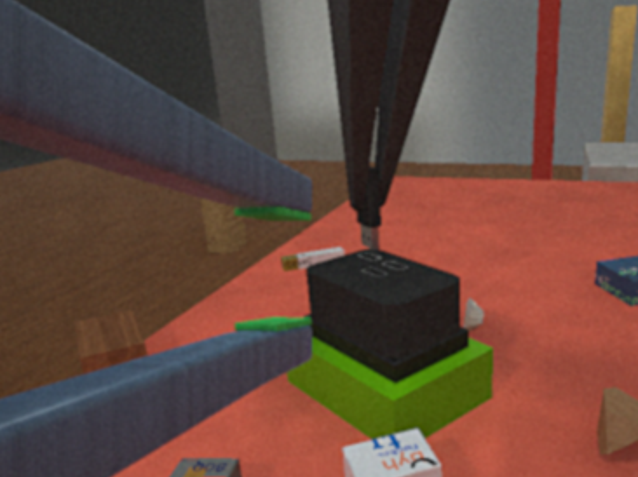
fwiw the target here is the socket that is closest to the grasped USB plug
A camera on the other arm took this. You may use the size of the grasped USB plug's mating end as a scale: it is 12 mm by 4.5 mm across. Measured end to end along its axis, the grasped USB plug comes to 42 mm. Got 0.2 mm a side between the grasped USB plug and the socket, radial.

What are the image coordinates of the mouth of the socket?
(369, 256)
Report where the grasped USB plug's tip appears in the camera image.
(370, 246)
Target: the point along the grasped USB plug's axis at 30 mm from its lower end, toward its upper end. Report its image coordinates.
(367, 190)
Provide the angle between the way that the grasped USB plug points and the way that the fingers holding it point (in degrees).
17°
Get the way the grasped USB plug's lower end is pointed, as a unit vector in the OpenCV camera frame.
[0.02, 0.94, 0.35]
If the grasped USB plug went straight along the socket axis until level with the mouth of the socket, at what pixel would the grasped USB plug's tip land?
(371, 257)
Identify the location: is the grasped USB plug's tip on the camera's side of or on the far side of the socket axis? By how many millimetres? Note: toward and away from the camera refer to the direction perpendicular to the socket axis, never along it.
Can't tell exactly from this view: probably between 10.0 mm to the camera's side and 3.0 mm to the far side. I'd look again from closer, or from another side.
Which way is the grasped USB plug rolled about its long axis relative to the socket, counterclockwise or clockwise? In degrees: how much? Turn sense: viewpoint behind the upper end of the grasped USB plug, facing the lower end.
Hard to tell from this view: probably between 41° clockwise and 5° clockwise. I'd look again from closer, or from another side.
